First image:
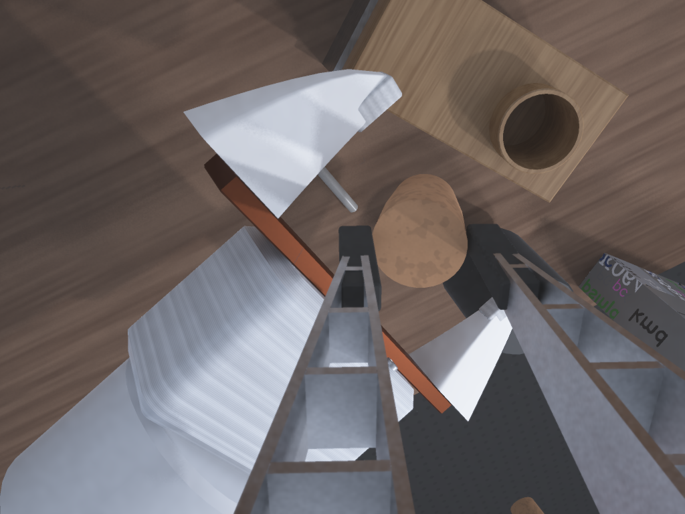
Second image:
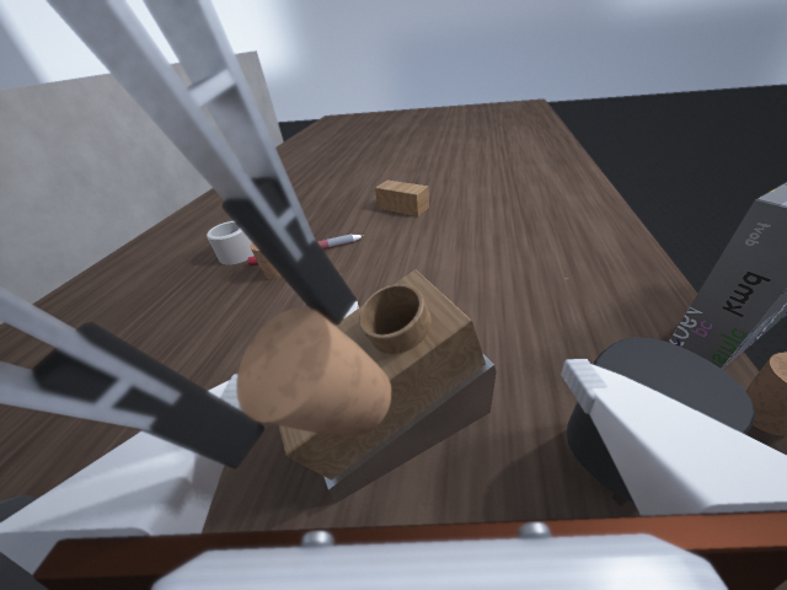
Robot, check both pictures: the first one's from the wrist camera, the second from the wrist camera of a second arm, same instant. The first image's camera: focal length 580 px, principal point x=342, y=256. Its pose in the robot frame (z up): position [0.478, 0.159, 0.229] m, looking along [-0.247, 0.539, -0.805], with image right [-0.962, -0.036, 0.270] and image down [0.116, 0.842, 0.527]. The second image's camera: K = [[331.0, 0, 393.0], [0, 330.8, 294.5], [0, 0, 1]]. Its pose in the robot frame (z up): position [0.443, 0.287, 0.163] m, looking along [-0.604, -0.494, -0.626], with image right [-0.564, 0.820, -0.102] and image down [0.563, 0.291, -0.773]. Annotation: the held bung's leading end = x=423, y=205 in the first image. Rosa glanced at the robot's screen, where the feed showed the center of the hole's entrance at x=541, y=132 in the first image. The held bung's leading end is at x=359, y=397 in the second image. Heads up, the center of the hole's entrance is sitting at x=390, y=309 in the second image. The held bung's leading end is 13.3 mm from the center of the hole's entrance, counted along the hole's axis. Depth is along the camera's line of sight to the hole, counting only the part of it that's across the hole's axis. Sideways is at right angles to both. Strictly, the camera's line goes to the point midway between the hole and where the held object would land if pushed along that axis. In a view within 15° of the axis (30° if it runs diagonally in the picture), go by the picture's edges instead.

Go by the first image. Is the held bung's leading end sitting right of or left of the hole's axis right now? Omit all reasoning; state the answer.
left

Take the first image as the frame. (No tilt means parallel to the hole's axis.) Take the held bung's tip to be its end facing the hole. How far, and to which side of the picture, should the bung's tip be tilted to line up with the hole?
11° to the left

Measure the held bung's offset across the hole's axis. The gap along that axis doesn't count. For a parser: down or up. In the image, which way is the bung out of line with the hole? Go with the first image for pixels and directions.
down
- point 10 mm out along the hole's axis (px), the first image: x=552, y=140
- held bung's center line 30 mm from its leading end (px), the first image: x=419, y=242
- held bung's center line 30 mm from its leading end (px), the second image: x=287, y=362
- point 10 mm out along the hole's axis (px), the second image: x=380, y=292
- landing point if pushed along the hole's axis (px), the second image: x=377, y=416
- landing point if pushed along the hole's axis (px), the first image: x=418, y=191

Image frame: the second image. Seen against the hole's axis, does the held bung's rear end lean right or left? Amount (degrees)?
left, 10°

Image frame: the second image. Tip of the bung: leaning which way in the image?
Right
